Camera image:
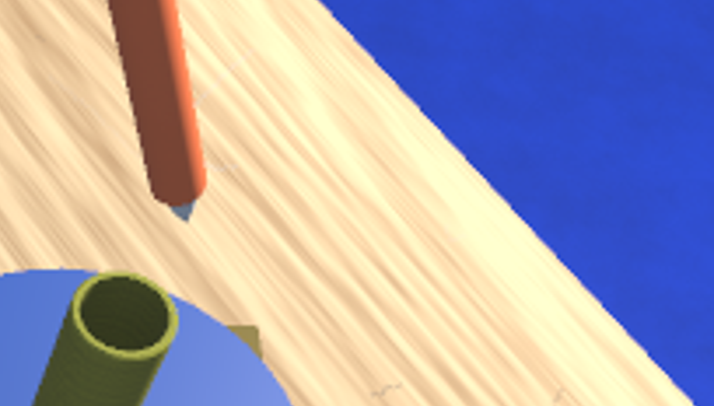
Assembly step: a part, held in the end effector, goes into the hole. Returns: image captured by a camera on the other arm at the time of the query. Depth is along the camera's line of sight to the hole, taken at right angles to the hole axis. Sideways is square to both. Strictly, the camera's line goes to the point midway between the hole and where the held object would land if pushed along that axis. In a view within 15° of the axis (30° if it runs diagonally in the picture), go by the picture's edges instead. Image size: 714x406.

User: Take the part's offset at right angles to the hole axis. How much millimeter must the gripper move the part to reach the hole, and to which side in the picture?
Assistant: 3 mm to the left

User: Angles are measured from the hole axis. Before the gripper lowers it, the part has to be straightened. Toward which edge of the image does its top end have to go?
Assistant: Right

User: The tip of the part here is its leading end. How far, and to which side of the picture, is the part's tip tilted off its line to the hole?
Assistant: 17.4° to the right

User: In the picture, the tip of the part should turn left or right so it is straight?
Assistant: left

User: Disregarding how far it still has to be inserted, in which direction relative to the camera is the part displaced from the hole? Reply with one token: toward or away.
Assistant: away

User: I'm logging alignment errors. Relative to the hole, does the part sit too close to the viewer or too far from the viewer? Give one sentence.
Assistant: It sits too far from the viewer.

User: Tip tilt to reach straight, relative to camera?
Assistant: 13.5° toward the camera.

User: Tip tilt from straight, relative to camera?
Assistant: 13.5° away from the camera.
